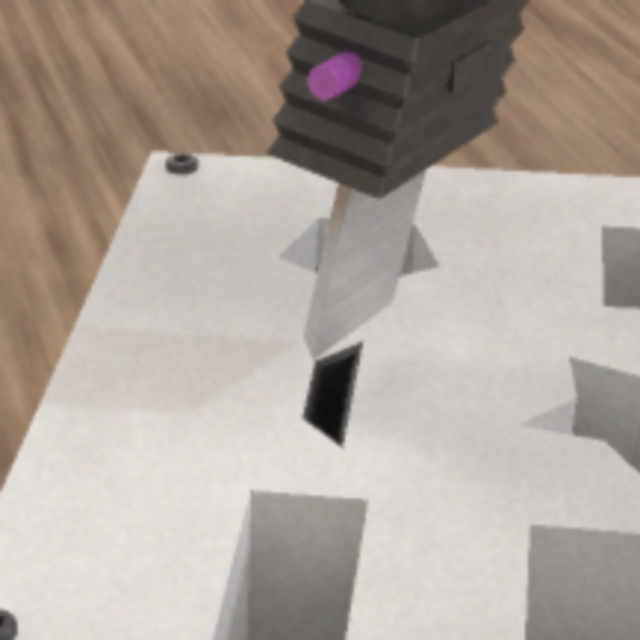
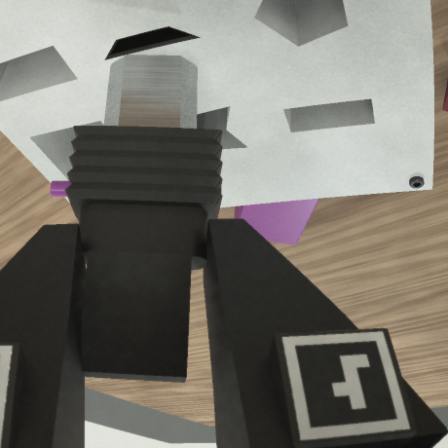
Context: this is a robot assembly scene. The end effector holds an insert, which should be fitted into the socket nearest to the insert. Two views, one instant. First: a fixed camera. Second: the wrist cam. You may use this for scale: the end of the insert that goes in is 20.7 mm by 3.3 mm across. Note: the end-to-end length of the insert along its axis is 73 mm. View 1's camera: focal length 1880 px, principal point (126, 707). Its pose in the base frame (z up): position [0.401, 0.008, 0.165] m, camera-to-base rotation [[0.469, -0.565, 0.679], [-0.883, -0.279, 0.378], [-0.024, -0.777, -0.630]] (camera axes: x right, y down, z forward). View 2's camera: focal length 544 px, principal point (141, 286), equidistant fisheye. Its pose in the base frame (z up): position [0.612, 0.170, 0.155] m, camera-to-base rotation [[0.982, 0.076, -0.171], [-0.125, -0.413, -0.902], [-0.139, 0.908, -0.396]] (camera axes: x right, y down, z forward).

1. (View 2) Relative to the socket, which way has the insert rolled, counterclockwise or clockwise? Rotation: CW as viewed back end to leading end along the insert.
Clockwise
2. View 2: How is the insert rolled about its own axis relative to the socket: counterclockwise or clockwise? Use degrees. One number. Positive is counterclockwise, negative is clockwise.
-23
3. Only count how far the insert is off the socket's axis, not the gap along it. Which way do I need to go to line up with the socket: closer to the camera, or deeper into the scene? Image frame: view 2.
Deeper into the scene.
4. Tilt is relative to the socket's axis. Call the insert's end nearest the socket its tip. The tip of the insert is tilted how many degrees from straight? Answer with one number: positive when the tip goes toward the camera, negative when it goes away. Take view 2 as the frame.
+8°
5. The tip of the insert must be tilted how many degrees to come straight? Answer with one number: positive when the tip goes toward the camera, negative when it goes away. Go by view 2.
-8°
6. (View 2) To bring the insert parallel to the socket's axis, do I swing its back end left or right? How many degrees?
Left, 6°
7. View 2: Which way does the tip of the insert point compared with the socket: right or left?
Left
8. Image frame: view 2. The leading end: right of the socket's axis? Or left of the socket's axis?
Right
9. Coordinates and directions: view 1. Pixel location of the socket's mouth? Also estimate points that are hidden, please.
(331, 390)
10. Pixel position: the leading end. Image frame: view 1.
(341, 327)
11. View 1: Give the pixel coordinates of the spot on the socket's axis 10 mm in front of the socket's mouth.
(335, 315)
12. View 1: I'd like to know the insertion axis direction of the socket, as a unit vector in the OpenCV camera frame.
[0.02, 0.78, 0.63]
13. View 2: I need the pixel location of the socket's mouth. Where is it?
(146, 40)
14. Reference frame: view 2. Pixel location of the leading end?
(153, 59)
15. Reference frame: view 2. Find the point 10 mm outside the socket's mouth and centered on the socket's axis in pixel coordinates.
(140, 67)
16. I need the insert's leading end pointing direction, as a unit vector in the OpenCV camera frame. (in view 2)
[0.06, -0.96, 0.26]
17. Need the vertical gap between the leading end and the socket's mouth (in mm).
7.1 mm
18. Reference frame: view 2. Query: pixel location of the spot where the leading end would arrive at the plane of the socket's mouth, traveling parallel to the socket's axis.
(157, 40)
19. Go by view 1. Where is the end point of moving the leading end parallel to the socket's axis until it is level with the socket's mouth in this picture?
(338, 380)
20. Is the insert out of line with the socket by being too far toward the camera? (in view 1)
No
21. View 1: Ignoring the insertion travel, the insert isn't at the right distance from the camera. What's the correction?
Bring it closer to the camera.
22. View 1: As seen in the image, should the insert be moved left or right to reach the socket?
Left
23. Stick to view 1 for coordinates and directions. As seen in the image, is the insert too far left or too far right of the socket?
Too far right
